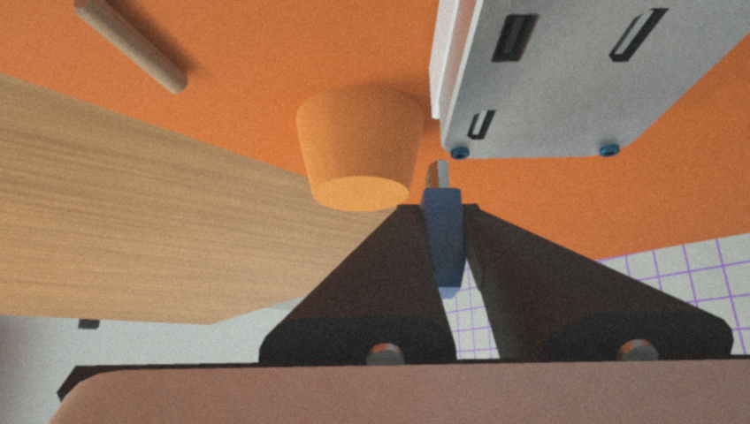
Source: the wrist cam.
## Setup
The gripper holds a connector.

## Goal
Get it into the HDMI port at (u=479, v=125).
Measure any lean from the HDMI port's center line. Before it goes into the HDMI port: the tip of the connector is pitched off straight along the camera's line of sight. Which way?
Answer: Away from the lens
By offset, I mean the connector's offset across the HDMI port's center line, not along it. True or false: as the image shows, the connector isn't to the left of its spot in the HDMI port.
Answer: False
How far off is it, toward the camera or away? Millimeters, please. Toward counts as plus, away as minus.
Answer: -17 mm
